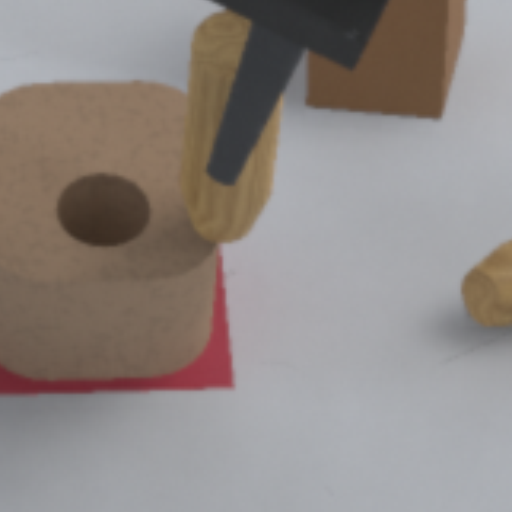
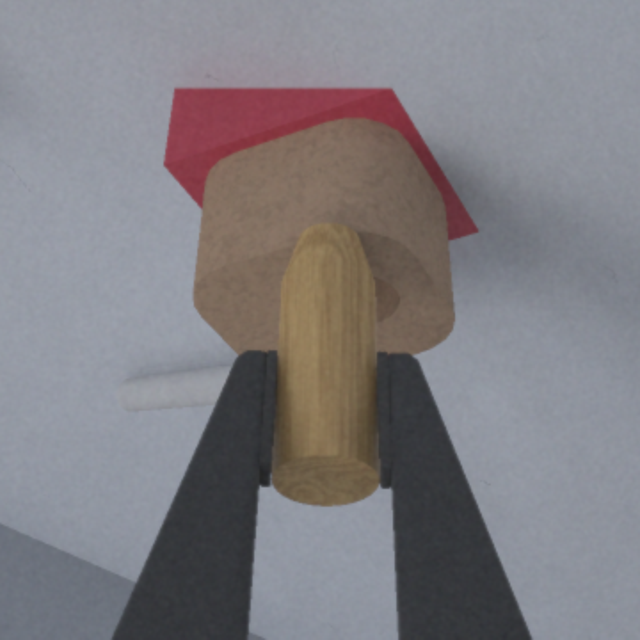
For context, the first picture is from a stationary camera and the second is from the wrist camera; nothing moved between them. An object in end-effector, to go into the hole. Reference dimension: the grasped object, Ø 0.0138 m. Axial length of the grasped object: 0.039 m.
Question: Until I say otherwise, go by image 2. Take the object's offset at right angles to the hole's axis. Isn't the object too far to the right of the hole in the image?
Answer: No
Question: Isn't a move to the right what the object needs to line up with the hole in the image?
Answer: Yes
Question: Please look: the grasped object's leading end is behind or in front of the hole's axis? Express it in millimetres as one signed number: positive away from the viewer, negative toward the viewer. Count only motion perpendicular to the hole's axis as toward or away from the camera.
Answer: -17.5
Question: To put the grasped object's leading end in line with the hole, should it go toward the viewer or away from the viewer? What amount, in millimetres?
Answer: away, 17.5 mm
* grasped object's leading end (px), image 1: (222, 218)
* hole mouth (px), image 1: (103, 209)
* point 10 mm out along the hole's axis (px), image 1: (105, 167)
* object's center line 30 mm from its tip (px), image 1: (236, 86)
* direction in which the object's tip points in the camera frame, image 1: [-0.06, 0.63, 0.77]
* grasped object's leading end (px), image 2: (329, 242)
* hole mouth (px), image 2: (356, 301)
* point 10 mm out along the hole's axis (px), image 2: (357, 353)
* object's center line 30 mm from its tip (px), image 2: (326, 419)
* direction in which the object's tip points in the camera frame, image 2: [0.01, -0.70, 0.71]
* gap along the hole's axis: 1.6 mm
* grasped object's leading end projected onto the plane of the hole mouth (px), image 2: (329, 234)
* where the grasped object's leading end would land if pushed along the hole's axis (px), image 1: (221, 225)
